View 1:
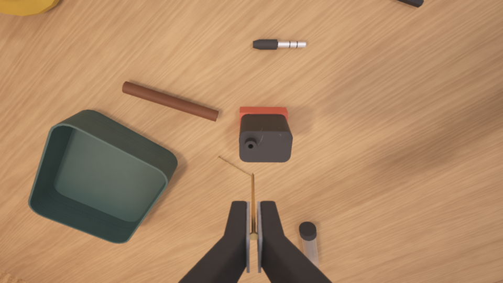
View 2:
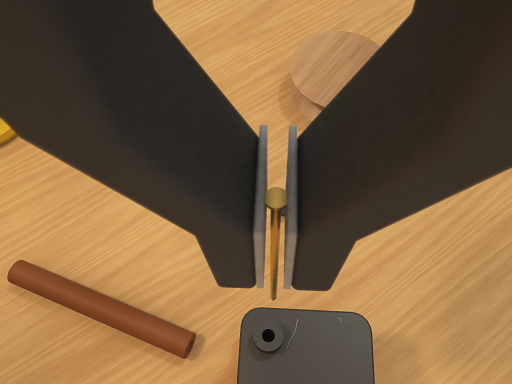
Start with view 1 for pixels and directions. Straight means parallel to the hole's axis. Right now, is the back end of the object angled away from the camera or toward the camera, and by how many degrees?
Toward the camera, 6 degrees

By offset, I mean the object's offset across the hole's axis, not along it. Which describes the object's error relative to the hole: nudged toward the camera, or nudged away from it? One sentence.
It's nudged toward the camera.

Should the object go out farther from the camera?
Yes

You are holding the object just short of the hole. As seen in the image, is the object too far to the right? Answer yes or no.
Yes
